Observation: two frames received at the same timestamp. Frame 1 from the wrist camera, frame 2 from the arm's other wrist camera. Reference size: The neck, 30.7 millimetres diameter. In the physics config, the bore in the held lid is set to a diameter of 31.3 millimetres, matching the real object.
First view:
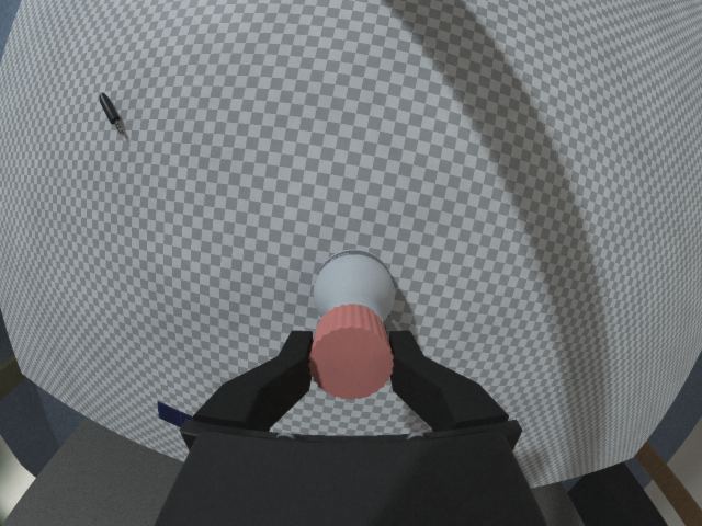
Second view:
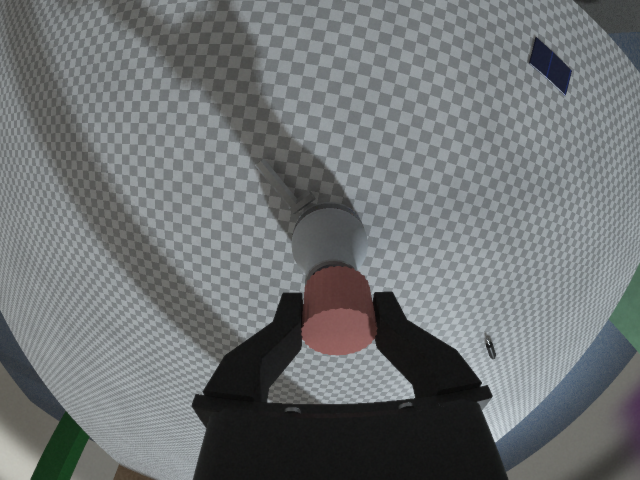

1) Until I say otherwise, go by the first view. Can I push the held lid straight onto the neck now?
No. Swing the held lid's back end 6° away from the viewer, pivoting on its leading end. Shift the held lid 2.3 mm to the right. Then guide it straight on.
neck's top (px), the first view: x=354, y=329
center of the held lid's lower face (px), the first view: x=350, y=336
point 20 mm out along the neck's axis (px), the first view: x=355, y=350
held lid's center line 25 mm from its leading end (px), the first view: x=351, y=360
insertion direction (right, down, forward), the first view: [0.00, -0.29, 0.96]
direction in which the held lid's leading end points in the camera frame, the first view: [-0.01, -0.18, 0.98]
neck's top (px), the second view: x=332, y=283
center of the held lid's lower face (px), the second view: x=337, y=291
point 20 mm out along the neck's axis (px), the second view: x=333, y=306
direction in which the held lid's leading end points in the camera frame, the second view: [0.01, -0.53, 0.85]
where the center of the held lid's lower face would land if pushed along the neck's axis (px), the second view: x=336, y=283
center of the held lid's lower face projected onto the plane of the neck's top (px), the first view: x=350, y=329
